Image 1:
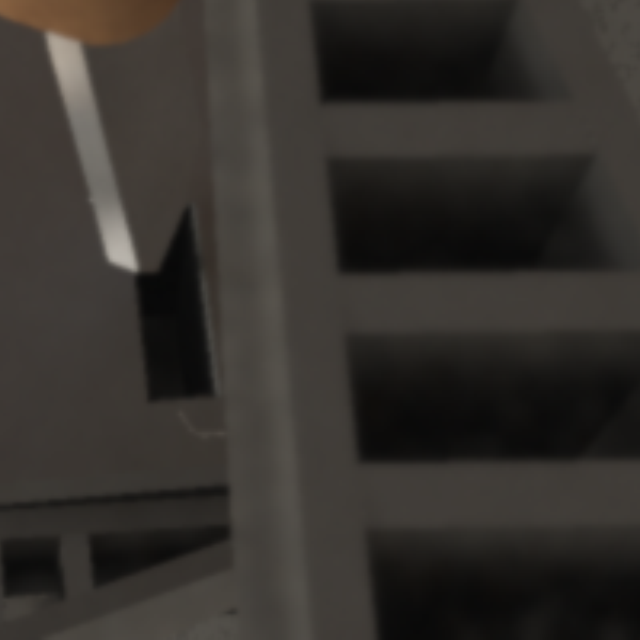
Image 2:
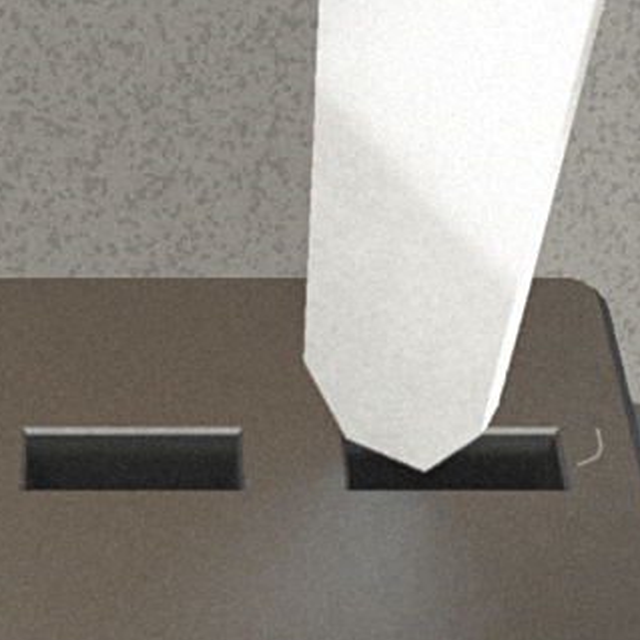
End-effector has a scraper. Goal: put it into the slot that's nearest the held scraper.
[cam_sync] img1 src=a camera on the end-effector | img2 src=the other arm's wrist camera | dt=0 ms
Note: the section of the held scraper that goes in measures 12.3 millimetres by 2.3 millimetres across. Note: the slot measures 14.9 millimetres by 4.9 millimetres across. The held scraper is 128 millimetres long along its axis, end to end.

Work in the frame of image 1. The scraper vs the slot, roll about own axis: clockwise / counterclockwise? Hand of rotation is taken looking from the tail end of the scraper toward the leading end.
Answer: clockwise
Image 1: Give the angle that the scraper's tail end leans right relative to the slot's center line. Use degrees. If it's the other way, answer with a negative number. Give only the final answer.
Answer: -8
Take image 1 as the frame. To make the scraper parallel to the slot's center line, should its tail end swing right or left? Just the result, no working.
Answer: right
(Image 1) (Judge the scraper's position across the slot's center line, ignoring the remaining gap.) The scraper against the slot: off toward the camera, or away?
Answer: away
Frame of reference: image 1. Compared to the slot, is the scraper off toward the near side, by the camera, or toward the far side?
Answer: Toward the far side, 5 mm.
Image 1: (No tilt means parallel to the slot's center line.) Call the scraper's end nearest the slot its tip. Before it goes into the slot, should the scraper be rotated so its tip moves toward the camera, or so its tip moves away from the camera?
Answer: It should be rotated so its tip moves away from the camera.
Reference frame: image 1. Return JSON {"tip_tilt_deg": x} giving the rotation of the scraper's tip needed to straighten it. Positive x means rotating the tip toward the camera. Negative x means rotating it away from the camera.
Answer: {"tip_tilt_deg": -2}
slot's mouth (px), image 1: (172, 299)
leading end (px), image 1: (164, 235)
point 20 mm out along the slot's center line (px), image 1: (185, 213)
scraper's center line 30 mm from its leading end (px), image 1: (126, 63)
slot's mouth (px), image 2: (454, 459)
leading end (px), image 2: (389, 447)
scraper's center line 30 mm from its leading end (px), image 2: (436, 136)
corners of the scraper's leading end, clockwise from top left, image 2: (354, 425), (432, 457), (424, 471), (346, 438)
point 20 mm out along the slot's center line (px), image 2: (516, 246)
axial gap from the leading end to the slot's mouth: 1 mm
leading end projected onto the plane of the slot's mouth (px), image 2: (386, 460)
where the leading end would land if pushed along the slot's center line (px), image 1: (163, 240)
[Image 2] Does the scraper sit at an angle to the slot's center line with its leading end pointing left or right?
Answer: right
